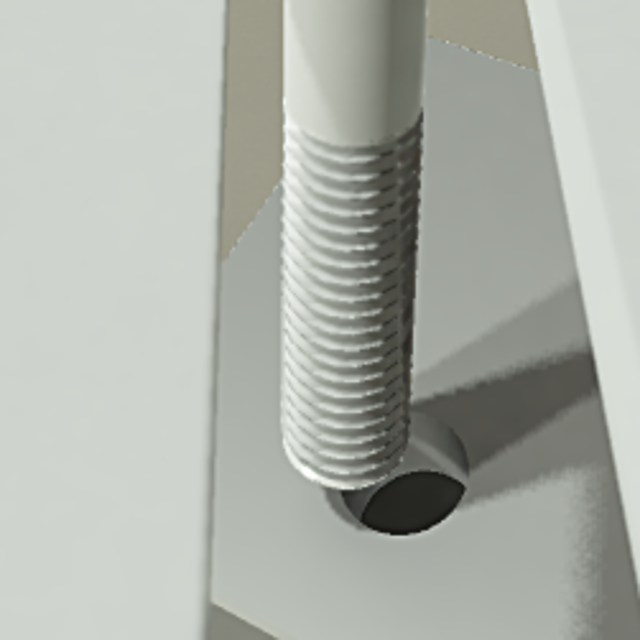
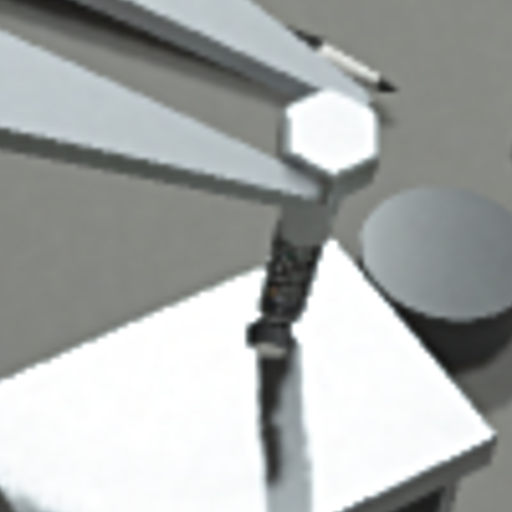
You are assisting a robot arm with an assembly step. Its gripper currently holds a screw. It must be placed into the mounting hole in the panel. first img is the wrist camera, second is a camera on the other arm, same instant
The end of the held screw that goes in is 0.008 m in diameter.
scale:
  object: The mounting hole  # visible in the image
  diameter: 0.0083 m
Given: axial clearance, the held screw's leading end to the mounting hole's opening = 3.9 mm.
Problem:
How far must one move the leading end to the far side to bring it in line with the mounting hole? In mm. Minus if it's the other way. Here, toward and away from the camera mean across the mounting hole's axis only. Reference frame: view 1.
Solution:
-1
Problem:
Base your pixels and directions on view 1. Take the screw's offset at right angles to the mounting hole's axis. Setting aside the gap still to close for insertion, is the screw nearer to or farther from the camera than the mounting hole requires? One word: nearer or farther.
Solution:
farther
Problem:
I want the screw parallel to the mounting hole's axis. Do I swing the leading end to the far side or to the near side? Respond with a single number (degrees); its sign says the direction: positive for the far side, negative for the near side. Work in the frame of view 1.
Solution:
6
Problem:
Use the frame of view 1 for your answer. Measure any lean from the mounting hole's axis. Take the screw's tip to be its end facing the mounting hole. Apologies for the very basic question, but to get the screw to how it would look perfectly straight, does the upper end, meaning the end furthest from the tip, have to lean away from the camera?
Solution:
No
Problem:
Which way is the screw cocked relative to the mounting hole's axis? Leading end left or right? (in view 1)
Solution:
Left
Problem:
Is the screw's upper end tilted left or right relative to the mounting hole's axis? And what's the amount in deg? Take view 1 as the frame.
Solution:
13° right
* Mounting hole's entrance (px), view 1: (403,471)
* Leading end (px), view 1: (344,439)
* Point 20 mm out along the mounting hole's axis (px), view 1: (345,278)
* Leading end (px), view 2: (280,306)
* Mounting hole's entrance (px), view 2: (269,336)
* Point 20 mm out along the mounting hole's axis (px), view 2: (279,249)
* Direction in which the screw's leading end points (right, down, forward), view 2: [-0.11, 0.27, 0.96]
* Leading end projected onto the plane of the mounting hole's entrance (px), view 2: (278,323)
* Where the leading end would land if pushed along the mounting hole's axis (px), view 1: (355,473)
